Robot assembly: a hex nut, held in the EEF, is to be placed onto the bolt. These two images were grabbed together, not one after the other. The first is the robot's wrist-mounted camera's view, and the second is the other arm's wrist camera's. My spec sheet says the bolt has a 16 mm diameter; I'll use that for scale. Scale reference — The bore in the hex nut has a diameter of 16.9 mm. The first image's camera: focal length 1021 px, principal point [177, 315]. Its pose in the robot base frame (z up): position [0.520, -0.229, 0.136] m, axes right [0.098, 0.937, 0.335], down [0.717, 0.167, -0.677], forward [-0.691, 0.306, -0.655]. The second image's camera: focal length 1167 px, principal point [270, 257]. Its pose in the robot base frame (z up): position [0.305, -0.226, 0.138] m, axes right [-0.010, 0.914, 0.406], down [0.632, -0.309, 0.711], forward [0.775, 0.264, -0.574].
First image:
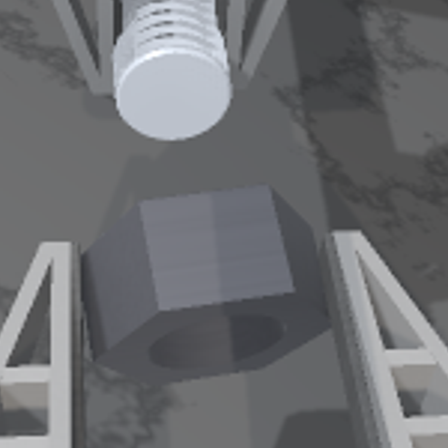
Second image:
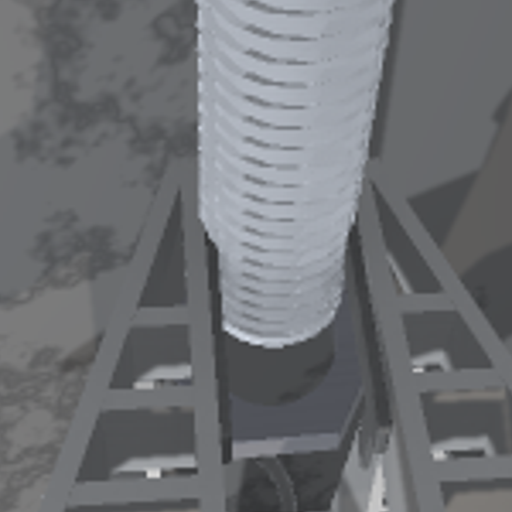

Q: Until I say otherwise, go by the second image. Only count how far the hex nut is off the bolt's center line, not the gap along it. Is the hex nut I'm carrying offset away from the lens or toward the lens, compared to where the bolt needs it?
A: It's offset away from the lens.
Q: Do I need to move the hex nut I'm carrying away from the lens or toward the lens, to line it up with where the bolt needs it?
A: I need to move it toward the lens.
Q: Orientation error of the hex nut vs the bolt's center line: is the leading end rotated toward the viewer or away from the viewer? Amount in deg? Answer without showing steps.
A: toward, 18°
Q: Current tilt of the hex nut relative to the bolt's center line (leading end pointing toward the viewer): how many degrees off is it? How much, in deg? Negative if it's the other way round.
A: 18
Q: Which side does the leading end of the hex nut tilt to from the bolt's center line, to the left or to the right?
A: left
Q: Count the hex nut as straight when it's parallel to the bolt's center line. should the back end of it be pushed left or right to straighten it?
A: left
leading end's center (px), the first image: [195, 241]
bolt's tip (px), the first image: [173, 98]
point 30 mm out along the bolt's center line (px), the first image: [192, 269]
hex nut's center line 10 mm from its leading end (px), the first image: [210, 315]
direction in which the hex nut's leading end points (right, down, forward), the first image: [-0.18, -0.92, 0.36]
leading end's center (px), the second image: [270, 340]
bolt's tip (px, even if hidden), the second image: [271, 287]
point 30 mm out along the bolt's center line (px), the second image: [261, 408]
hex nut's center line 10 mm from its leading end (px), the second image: [274, 356]
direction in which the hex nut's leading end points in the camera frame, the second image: [-0.05, -0.29, -0.96]
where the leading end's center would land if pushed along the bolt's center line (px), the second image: [278, 248]
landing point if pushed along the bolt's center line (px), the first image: [182, 127]
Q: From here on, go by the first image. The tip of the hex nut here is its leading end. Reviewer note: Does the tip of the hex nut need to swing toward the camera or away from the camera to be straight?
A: The tip needs to swing 17° away from the camera.
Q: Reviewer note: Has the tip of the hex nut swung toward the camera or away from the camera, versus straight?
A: The tip has swung 17° toward the camera.
